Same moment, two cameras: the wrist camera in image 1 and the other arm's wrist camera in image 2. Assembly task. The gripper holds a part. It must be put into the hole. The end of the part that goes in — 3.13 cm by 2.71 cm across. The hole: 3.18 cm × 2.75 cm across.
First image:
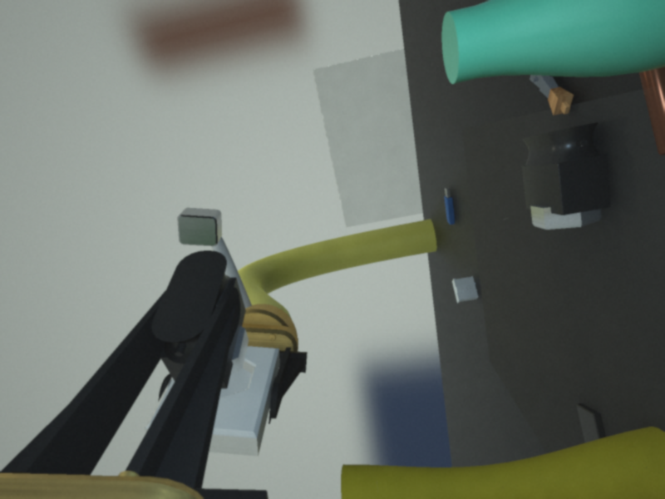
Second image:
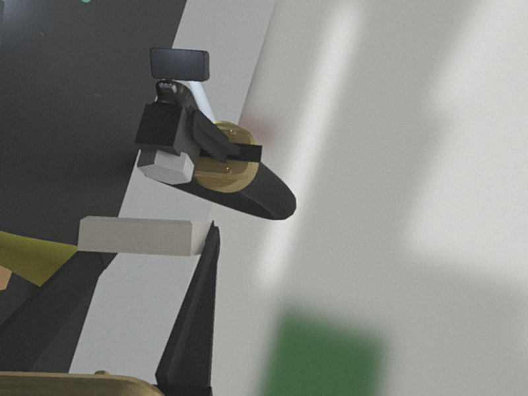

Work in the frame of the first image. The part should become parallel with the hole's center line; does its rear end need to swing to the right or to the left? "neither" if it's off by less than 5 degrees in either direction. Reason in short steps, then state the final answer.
Tip at (218, 355)
30 mm back along its center line: (203, 317)
If it were straight, that would be at (212, 306)
The difference has a component of 10.4 px to the left
At about 2.39 px/mm, that's 10.4 / 2.39 = 4.4 mm
Its rear end leans asin(4.4 / 30) = 8° that way, so its tip points to the right
Final answer: Right
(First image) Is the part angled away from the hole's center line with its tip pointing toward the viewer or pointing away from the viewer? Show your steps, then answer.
If it were straight, the part would be seen about 46° from end-on
It's seen about 36° from end-on
Its rear end leans 46 - 36 = 10° toward the viewer, so its tip points away from the viewer
Final answer: Away
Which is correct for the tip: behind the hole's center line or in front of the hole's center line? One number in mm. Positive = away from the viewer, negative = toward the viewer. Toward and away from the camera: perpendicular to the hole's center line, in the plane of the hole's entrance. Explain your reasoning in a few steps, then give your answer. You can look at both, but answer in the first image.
The first image: tip at (218, 355), hole at (225, 374)
The second image: tip at (164, 175), hole at (155, 219)
Let g be the gap along the axis, d the offset away from the first image's camera, and s the offset to the right in the first image
s ≈ -2.2 mm
In the first image it looks 9.3 mm out along the axis: 0.69 g + 0.72 d = 9.3
In the second image it looks 26.0 mm out along the axis: 1.0 g + 0.01 d = 26.0
Solving: g = 26.1 mm, d = -12.1 mm
Final answer: -12.1
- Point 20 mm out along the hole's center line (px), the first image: (222, 346)
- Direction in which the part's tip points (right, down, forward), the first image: [0.03, 0.73, 0.68]
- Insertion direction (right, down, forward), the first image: [-0.05, 0.87, 0.50]
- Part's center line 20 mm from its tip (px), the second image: (171, 144)
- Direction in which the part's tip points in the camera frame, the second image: [-0.13, 0.94, -0.32]
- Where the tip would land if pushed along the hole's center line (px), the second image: (160, 220)
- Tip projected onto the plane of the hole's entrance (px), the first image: (223, 392)
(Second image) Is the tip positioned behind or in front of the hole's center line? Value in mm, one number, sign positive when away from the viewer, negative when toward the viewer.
12.0
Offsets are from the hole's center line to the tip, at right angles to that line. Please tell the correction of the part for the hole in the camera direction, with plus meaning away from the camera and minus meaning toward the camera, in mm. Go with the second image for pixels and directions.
-12.0 mm
